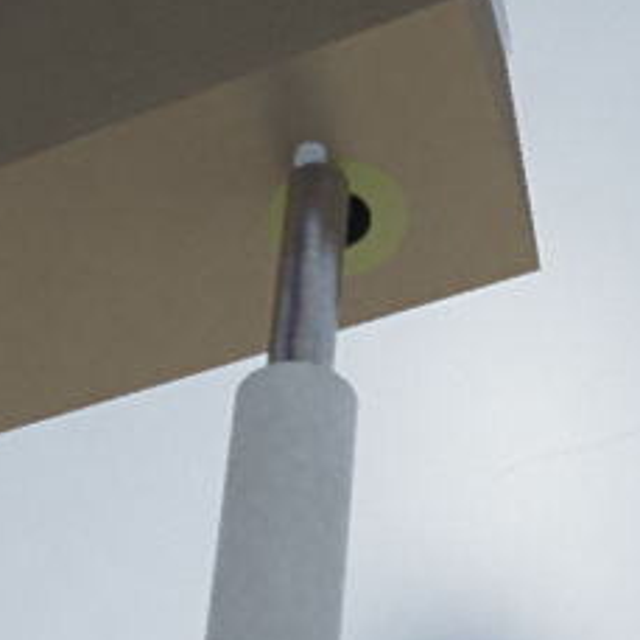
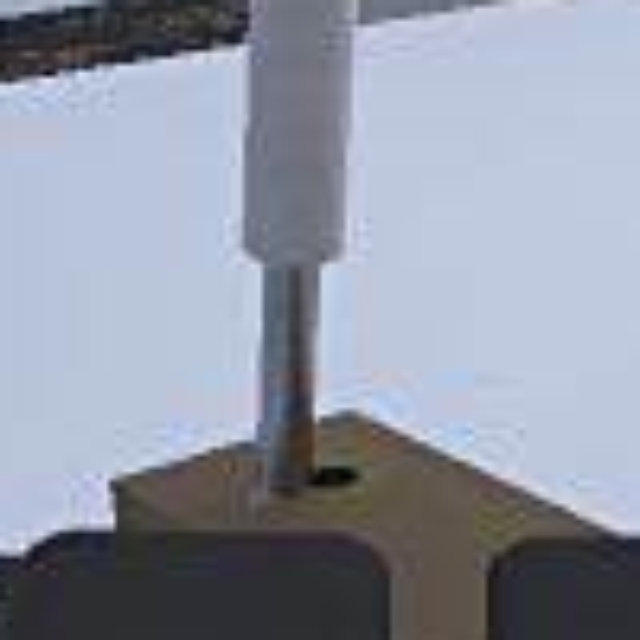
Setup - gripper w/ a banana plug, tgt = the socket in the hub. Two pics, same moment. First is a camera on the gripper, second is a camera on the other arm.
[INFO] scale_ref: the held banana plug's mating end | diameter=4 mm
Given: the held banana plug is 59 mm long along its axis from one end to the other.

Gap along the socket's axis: 0.4 mm
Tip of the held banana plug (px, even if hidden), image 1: (318, 179)
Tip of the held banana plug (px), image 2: (283, 486)
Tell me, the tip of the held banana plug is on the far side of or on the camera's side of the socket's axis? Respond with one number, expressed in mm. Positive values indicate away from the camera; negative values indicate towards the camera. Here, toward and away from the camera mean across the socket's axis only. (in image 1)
-3.5
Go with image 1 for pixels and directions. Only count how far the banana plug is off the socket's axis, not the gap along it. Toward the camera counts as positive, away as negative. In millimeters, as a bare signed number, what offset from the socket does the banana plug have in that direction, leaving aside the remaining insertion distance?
3.5
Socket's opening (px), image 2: (327, 479)
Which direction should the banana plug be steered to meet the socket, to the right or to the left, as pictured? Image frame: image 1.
It should be steered to the right.
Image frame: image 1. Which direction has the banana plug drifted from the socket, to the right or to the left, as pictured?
It has drifted to the left.
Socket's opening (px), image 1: (336, 220)
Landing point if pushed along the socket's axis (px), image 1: (318, 175)
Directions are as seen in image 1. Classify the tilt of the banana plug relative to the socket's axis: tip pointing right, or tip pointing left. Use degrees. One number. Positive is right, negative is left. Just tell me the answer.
+5
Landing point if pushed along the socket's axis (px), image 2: (283, 492)
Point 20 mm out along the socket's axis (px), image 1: (345, 438)
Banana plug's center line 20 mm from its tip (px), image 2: (294, 221)
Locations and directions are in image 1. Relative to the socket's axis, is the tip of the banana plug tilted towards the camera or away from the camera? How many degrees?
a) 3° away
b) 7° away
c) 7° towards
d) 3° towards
c
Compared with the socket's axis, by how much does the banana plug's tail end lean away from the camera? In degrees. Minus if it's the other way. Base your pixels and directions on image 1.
+7
